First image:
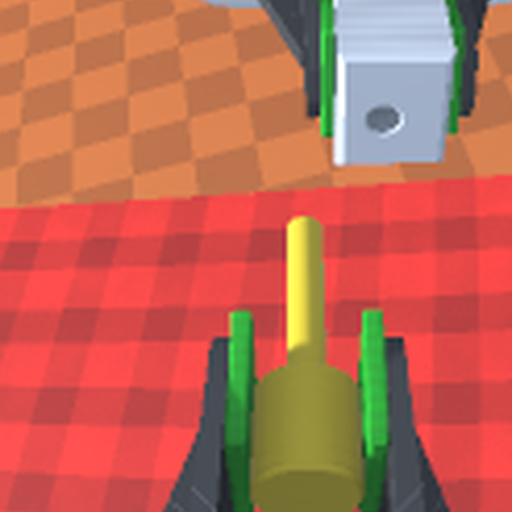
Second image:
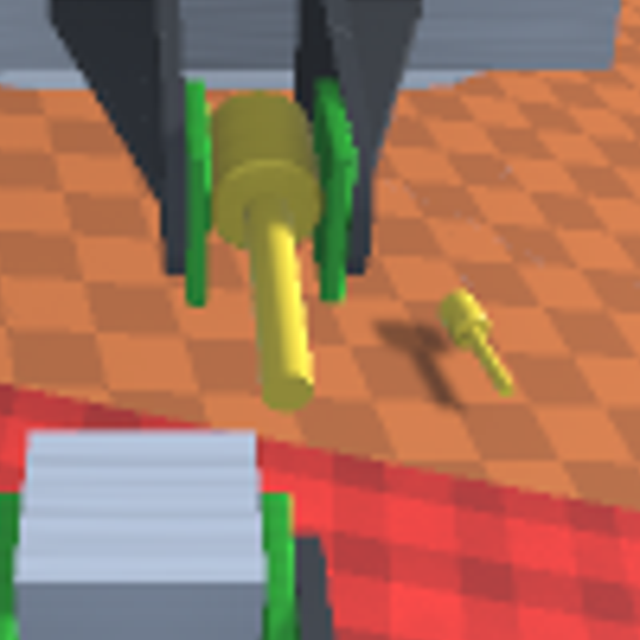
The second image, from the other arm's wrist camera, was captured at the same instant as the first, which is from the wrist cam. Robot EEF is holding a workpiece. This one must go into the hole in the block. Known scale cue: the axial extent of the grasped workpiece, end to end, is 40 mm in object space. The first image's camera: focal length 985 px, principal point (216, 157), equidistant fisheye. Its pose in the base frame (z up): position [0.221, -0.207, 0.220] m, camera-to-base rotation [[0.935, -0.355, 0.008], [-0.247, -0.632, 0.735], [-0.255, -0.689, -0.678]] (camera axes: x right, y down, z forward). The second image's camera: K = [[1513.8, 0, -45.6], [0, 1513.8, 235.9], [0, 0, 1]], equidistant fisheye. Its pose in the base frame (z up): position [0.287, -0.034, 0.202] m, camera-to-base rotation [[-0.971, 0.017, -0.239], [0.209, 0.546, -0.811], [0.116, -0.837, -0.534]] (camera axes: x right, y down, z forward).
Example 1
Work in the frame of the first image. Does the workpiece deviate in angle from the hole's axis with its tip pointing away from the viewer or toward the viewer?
Away
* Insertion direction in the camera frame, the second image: [-0.10, 0.54, -0.83]
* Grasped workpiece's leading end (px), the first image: (304, 229)
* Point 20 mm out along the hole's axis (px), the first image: (393, 227)
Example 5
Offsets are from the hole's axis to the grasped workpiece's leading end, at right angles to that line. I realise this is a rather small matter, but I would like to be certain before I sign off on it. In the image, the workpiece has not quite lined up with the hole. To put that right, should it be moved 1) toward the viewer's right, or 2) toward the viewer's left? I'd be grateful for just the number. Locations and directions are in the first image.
1
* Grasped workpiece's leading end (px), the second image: (287, 393)
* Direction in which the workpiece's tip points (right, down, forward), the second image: [-0.09, 0.62, -0.78]
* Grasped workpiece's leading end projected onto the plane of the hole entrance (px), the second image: (304, 548)
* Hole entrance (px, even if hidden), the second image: (159, 537)
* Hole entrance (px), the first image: (383, 120)
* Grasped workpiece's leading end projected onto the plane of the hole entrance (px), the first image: (304, 128)
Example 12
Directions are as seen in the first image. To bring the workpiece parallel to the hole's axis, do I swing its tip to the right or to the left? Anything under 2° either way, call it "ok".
ok
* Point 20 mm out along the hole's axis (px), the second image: (158, 375)
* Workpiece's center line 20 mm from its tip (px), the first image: (306, 350)
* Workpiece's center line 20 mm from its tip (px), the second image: (271, 248)
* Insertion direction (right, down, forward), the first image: [0.06, -0.70, 0.72]
